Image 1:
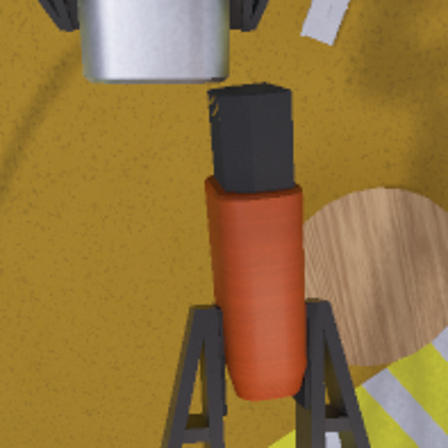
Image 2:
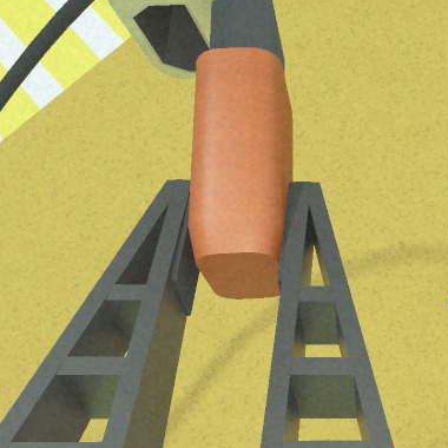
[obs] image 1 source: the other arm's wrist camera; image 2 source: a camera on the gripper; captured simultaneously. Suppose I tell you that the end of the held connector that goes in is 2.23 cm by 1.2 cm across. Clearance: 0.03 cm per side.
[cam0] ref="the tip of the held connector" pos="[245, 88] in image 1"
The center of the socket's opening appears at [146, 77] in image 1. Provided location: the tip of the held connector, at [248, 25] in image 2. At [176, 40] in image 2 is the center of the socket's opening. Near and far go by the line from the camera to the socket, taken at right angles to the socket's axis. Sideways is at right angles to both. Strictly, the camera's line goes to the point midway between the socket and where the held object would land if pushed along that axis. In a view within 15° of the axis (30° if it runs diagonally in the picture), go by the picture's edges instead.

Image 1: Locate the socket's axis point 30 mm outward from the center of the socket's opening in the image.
[152, 240]

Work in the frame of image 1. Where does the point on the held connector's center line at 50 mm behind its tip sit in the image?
[259, 347]

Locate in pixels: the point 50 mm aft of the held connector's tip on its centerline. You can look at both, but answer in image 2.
[244, 244]

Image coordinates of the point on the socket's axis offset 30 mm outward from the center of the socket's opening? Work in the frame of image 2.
[156, 160]

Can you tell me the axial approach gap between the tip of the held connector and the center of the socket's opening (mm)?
1.5 mm

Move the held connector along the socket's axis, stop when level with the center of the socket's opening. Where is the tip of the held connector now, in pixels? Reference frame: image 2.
[249, 20]

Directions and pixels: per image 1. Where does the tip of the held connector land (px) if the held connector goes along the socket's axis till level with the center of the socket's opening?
[245, 79]

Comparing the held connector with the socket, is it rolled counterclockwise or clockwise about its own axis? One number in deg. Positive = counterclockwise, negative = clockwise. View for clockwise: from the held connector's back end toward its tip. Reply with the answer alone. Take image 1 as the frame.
-7

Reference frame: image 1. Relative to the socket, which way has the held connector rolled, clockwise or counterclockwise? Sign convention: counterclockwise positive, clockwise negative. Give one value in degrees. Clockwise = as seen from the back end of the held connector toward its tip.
-7

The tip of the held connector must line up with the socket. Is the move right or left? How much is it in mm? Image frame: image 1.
left, 18.1 mm

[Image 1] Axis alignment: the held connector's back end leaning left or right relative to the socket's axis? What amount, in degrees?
right, 5°

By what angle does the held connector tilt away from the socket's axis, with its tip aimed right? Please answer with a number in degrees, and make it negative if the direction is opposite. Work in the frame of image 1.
-5

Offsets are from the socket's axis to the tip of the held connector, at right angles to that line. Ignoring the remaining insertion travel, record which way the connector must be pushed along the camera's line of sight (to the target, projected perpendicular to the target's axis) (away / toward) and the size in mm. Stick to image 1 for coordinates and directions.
Away, 6.2 mm

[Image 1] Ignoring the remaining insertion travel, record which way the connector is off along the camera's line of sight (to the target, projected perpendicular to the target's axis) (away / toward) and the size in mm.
Toward, 6.2 mm
